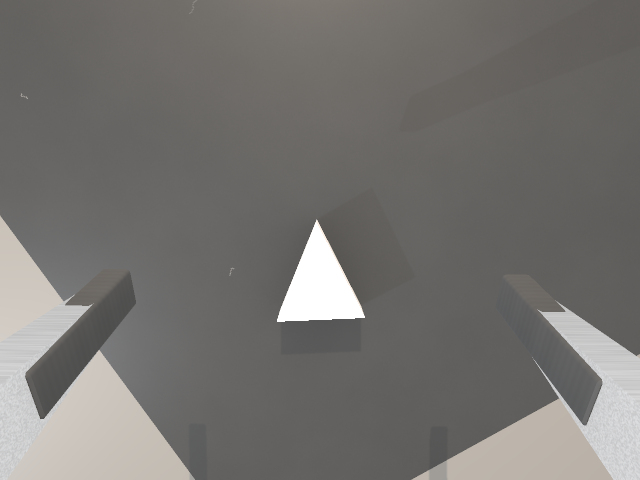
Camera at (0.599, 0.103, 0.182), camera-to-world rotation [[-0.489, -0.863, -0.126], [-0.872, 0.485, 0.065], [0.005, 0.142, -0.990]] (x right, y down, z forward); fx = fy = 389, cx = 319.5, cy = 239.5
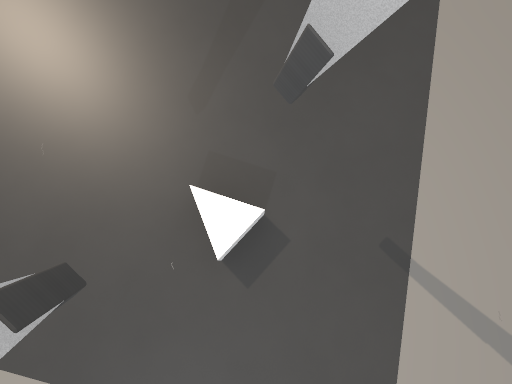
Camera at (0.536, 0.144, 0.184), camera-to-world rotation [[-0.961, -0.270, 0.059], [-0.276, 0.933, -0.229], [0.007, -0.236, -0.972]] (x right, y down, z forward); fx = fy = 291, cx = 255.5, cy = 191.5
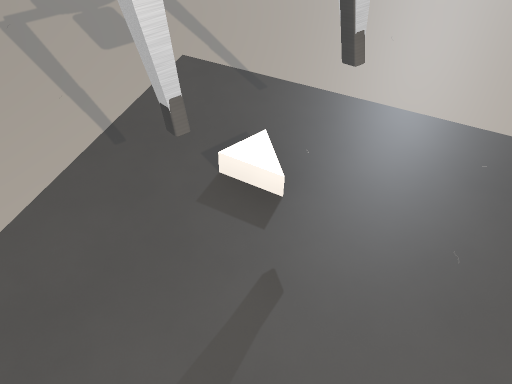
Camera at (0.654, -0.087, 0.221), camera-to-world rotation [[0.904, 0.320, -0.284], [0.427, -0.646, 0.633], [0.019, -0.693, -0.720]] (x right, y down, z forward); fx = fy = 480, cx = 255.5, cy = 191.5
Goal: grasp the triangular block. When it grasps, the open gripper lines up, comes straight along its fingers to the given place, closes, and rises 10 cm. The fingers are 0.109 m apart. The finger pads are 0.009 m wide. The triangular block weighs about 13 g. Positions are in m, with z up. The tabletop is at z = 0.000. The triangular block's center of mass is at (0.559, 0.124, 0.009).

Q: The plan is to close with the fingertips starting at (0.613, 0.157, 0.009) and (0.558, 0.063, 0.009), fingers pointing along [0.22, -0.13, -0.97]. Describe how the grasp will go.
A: It's held firmly, and lifts cleanly.
